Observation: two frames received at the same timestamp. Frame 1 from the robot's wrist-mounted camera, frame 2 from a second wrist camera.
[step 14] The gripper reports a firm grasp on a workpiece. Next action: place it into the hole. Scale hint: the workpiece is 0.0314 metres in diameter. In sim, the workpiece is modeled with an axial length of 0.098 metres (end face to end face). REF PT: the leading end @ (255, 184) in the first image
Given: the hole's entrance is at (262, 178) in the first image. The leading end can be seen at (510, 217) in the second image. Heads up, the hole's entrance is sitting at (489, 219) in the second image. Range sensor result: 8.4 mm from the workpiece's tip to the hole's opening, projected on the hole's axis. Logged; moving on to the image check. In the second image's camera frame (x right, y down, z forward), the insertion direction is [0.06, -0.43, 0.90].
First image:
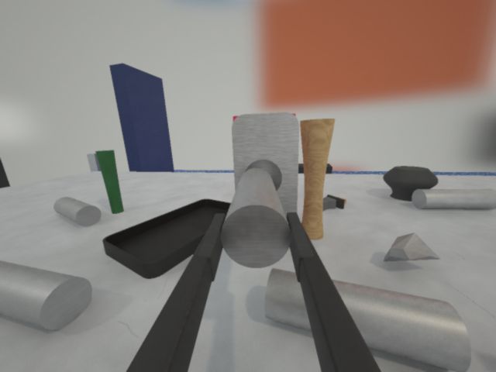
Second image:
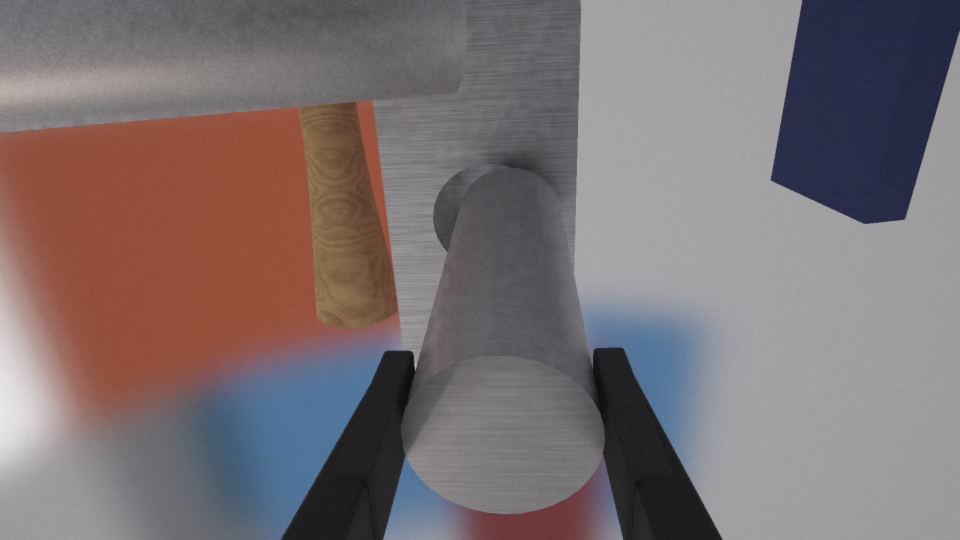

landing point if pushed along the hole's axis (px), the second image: (510, 208)
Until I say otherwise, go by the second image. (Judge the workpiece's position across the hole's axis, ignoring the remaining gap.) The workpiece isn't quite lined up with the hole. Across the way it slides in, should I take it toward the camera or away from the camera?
away
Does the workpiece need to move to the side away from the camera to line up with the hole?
Yes
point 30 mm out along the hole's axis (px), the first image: (264, 186)
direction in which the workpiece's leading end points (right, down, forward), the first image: [0.04, -0.25, 0.97]
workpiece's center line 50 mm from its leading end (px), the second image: (507, 293)
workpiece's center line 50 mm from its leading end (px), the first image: (255, 202)
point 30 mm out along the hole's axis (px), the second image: (484, 257)
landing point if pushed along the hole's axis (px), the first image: (255, 182)
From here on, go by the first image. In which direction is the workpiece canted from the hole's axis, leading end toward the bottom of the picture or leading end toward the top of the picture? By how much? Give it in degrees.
0°
